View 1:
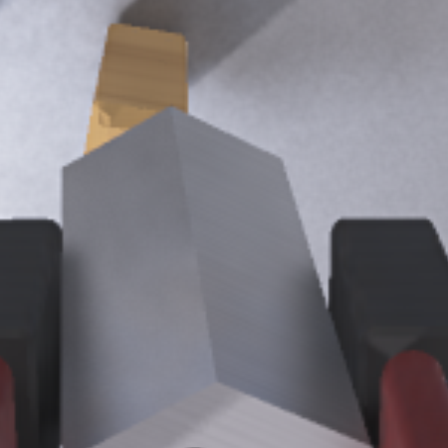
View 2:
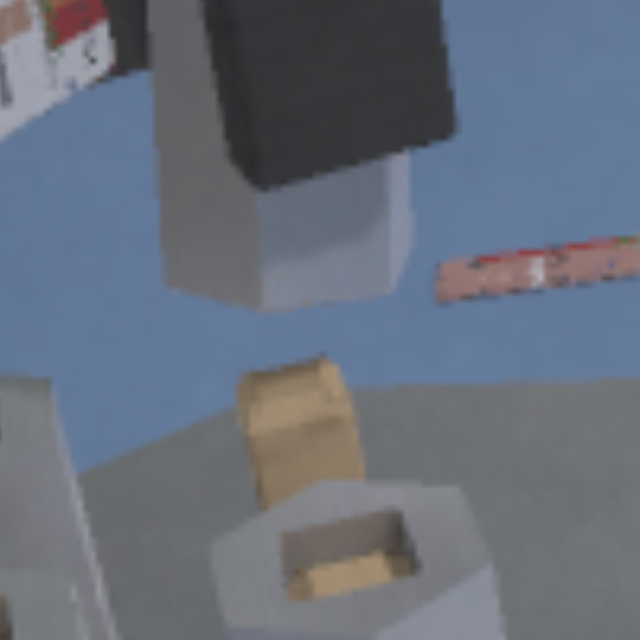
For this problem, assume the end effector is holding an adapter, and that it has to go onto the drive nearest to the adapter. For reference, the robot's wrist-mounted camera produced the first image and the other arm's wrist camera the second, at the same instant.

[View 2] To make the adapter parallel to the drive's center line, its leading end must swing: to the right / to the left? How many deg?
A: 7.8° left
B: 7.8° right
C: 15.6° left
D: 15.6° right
B

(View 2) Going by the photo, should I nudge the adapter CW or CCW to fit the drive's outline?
Nudge it 18.8° CCW.

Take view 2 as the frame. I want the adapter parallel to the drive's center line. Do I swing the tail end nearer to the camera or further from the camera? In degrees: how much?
6.0° nearer

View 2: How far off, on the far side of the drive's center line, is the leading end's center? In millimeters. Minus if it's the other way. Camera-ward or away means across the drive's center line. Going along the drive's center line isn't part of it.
4.4

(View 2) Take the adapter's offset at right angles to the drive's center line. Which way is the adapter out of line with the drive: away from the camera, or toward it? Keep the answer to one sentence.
It is out of line away from the camera.
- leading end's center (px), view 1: [172, 217]
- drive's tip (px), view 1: [132, 159]
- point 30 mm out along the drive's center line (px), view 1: [122, 279]
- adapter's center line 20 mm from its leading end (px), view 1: [190, 339]
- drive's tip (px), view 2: [289, 380]
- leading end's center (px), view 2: [290, 269]
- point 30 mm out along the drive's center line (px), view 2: [227, 60]
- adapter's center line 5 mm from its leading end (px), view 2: [287, 215]
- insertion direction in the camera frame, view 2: [0.13, 0.90, 0.43]
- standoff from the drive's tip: 8.4 mm
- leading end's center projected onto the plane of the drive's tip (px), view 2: [306, 353]
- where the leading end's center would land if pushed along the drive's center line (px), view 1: [172, 187]

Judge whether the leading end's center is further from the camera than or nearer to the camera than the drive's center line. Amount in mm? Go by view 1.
2.7 mm further
